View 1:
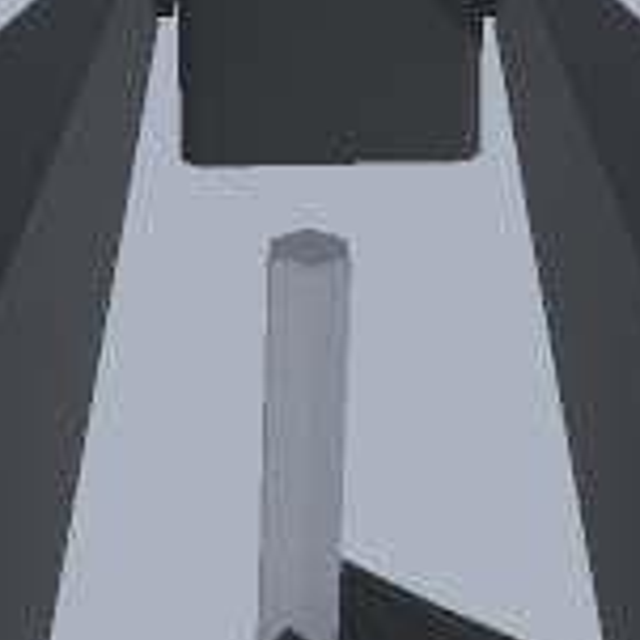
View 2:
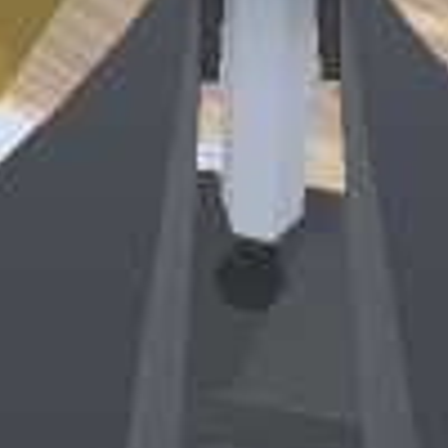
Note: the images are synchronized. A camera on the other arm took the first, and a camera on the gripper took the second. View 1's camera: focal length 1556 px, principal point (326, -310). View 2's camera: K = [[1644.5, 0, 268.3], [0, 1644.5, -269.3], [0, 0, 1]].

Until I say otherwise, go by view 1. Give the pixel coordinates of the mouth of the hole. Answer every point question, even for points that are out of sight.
(316, 88)
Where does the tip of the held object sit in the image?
(309, 247)
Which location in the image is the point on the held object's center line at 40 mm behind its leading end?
(298, 593)
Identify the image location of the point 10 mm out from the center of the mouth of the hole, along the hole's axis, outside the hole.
(317, 178)
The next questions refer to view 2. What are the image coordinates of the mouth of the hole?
(251, 276)
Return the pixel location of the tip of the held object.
(262, 208)
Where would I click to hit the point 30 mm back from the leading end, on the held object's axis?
(266, 64)
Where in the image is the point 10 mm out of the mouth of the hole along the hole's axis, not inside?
(250, 240)
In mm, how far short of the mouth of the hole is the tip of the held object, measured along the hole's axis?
17.0 mm
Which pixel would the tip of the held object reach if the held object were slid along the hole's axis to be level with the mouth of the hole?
(262, 271)
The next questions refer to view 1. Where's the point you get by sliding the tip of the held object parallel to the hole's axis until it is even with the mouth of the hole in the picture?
(308, 93)
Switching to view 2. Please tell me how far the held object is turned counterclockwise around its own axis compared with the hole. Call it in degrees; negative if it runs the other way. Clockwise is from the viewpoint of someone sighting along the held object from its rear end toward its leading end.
-4
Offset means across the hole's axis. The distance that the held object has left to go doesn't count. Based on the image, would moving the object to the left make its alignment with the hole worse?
No
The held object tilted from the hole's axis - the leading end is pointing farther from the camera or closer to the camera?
Closer
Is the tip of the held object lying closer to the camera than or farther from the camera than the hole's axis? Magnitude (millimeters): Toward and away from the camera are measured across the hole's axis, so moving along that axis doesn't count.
Farther, 0.6 mm
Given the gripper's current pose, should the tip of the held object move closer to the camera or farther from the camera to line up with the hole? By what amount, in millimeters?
Closer, 0.6 mm
